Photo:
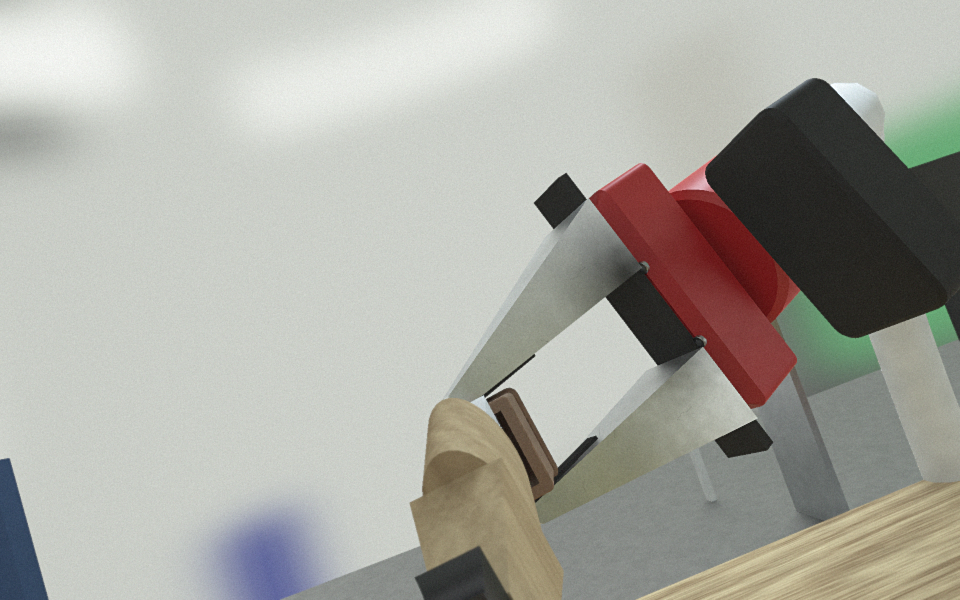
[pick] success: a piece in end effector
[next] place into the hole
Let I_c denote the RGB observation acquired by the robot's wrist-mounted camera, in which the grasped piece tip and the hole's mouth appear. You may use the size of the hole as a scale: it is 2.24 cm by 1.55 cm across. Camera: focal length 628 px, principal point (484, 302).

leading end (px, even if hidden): (477, 431)
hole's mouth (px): (495, 459)
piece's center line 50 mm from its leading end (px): (487, 532)
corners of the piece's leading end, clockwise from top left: (448, 416), (481, 400), (505, 445), (473, 461)
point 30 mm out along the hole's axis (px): (484, 479)
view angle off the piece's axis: 23°
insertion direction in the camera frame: [0.10, 0.10, 0.99]

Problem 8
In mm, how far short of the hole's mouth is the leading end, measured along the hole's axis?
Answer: Can't tell exactly from nearly end-on: about 0 to 12 mm. A side view would settle it.
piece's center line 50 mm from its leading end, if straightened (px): (448, 458)
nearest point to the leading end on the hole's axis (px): (494, 461)
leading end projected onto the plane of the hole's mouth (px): (478, 430)

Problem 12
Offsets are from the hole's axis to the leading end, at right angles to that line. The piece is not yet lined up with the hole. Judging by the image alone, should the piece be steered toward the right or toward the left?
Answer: Toward the right

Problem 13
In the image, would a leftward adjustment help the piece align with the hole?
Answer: No

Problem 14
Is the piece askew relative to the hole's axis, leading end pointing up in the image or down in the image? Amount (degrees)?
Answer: up, 17°

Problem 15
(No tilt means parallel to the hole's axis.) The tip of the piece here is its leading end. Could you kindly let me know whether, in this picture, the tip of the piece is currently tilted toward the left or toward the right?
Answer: The tip is tilted toward the left.

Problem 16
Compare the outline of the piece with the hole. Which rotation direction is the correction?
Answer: Counterclockwise

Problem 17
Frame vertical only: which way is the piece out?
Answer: Toward the top

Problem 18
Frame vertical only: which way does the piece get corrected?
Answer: Toward the bottom
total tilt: 19°
